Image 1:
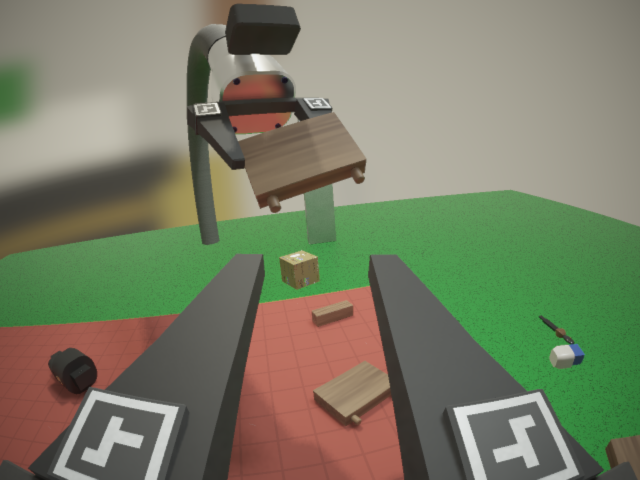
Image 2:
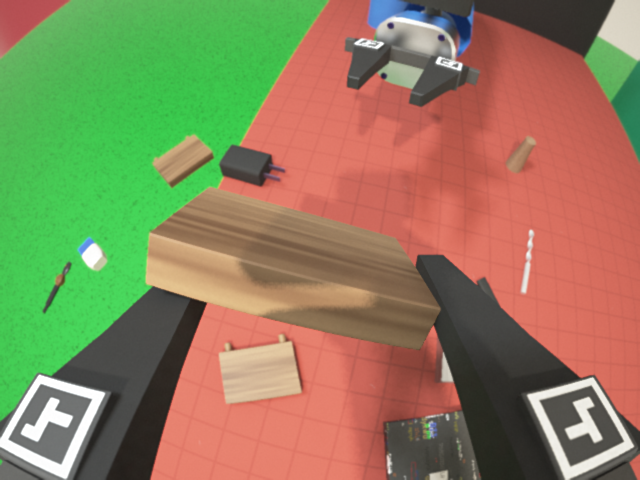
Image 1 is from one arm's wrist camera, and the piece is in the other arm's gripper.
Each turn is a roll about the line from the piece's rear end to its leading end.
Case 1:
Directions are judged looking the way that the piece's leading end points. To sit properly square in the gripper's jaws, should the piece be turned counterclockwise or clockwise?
counterclockwise
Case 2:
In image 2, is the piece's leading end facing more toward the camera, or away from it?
away
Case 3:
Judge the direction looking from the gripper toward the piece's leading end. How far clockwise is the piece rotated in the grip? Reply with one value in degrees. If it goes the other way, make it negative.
+16.2
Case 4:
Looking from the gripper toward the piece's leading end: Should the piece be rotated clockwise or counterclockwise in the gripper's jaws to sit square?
counterclockwise
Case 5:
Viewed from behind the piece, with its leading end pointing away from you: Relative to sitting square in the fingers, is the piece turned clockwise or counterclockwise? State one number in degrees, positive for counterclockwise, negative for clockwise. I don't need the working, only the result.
-16.2
